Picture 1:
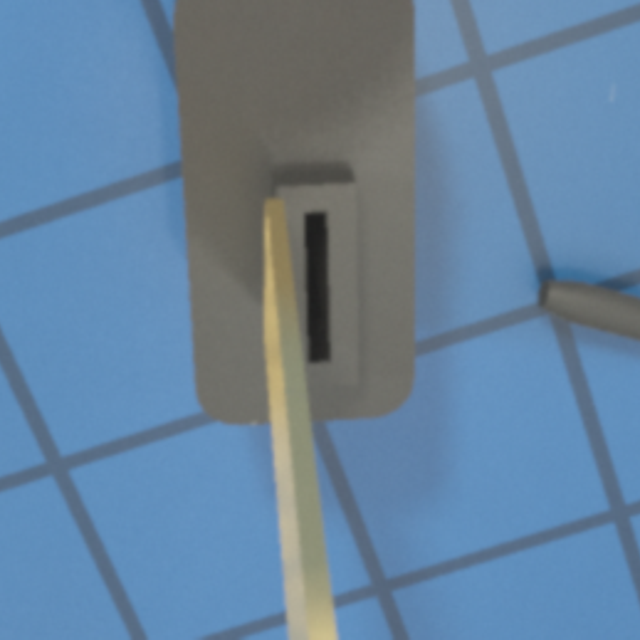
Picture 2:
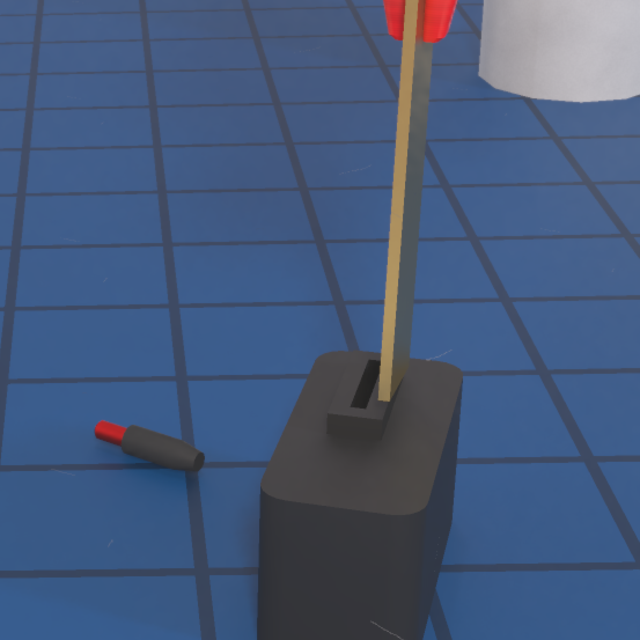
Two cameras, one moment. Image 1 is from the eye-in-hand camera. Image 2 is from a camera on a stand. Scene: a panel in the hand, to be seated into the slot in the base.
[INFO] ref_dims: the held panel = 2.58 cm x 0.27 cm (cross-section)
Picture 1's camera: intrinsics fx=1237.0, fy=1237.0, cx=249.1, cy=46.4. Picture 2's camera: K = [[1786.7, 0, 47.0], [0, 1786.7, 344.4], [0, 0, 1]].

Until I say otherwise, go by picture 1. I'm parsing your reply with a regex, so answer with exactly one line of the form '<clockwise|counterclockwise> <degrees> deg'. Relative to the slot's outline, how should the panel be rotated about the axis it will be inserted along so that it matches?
counterclockwise 2 deg
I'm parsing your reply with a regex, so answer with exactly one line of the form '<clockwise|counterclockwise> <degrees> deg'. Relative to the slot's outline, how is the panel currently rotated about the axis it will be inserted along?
clockwise 2 deg
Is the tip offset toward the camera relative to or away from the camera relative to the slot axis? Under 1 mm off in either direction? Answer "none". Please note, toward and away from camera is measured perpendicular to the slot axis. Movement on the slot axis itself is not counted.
Toward
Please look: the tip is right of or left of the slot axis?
Left
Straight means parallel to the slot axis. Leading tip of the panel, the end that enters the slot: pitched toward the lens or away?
Toward the lens
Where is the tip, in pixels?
(273, 270)
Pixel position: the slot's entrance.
(317, 288)
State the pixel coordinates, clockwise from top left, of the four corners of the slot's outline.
(303, 212), (327, 211), (330, 362), (307, 363)
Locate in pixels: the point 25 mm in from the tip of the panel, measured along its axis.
(284, 375)
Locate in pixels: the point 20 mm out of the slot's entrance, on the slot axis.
(329, 356)
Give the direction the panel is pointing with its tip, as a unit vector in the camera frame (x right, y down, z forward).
[-0.04, -0.41, 0.91]
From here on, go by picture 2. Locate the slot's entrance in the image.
(367, 383)
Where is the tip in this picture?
(393, 383)
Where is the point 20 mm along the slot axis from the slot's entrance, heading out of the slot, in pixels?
(371, 307)
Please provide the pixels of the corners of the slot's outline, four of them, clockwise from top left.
(368, 359), (383, 361), (366, 409), (350, 407)
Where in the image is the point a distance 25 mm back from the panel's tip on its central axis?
(401, 282)
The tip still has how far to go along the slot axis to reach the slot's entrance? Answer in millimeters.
4 mm
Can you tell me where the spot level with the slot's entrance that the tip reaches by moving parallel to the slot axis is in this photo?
(393, 396)
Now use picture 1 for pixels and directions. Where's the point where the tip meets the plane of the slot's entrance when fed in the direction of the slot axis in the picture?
(272, 259)
